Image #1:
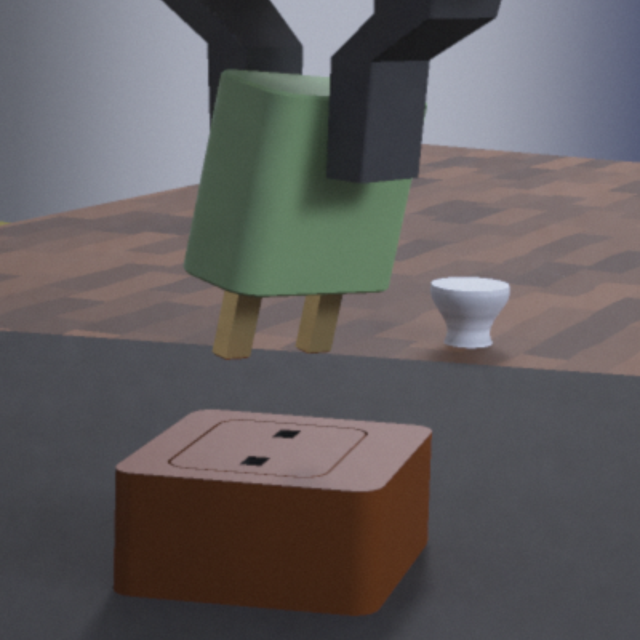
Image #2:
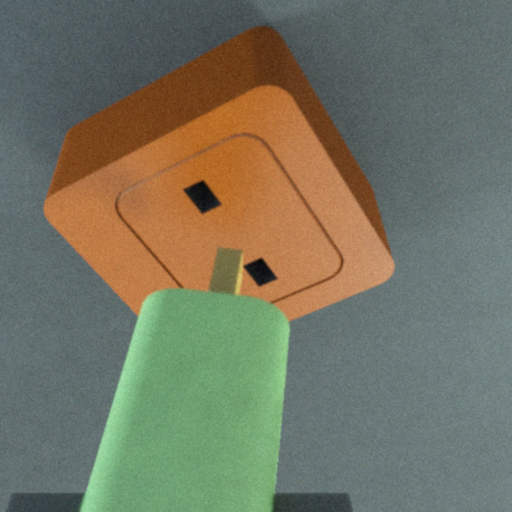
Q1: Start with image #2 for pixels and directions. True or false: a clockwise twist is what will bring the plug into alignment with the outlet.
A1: False
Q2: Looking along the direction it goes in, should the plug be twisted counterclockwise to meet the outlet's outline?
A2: Yes.
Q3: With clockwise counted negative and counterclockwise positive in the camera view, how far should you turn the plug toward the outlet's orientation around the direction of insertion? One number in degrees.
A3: +31.1°
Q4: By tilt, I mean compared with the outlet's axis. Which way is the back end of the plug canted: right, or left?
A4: It's canted left.
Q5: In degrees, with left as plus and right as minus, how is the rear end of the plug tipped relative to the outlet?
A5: +8.9°
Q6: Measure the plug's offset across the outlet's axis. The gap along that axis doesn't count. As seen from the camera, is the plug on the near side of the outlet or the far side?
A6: near
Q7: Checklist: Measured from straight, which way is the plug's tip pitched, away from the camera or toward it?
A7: The tip is pitched 4.7° toward the camera.
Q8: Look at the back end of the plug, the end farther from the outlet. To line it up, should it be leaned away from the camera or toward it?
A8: Toward it
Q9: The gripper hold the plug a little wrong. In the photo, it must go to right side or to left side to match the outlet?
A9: Right side
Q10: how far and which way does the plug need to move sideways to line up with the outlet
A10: 1 mm right
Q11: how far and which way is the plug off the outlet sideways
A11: 1 mm left
